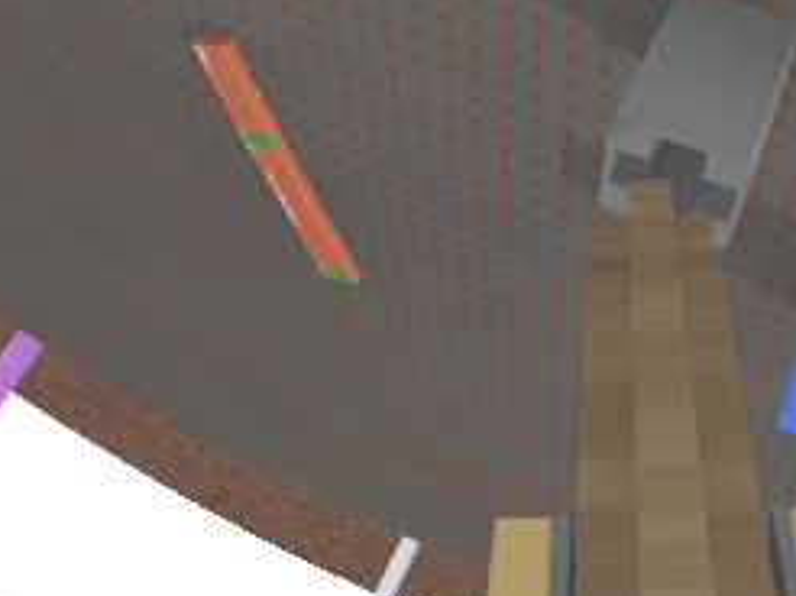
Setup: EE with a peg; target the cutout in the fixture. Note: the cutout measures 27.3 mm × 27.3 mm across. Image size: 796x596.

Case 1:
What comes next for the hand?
Swing the peg's rear end 13° left and 25° to the far side, pivoting on its tip. Roll it 12° clockwise, as seen from its rear end. Shift the peg 2.8 mm to the far side. Then push it straight in.
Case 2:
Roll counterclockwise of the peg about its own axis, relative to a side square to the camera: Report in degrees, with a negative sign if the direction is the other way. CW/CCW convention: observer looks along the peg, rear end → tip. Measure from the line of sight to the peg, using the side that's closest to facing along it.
-2
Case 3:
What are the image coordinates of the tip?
(650, 233)
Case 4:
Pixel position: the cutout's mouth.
(671, 186)
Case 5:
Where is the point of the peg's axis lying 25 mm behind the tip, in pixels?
(654, 306)
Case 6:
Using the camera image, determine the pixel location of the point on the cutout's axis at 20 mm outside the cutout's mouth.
(640, 258)
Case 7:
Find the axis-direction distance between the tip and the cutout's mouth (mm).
15.4
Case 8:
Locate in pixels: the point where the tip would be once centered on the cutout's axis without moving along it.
(647, 241)
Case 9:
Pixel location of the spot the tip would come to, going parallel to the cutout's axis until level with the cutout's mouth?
(674, 178)
